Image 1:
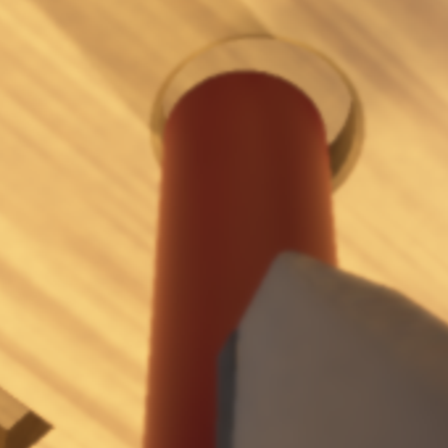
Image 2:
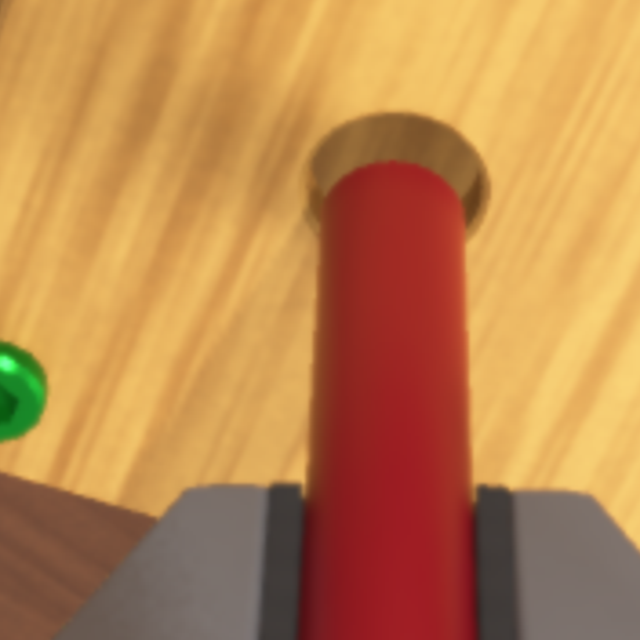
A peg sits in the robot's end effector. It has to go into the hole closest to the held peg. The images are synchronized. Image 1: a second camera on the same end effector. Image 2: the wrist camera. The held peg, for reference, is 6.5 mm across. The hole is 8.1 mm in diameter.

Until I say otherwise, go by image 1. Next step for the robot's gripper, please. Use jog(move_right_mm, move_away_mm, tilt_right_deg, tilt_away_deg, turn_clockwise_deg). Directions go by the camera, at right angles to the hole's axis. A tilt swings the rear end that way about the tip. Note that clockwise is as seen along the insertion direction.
jog(0.5, 0.3, 0, 0, 0)
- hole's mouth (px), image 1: (257, 130)
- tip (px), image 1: (245, 142)
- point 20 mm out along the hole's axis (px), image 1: (262, 447)
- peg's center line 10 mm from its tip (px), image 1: (246, 284)
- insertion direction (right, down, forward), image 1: [0.00, -0.48, 0.88]
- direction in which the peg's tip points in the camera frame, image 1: [0.00, -0.48, 0.88]
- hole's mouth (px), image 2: (394, 192)
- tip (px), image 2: (392, 221)
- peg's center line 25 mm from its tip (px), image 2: (387, 608)
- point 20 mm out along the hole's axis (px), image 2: (391, 480)
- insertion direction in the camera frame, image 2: [0.02, -0.51, 0.86]
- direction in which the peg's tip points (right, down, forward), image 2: [0.02, -0.50, 0.86]
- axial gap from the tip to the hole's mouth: 1.5 mm
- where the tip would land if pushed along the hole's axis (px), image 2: (392, 202)
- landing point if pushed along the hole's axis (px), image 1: (244, 123)

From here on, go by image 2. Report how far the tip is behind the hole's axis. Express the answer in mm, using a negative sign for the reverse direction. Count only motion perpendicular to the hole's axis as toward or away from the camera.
+0.6
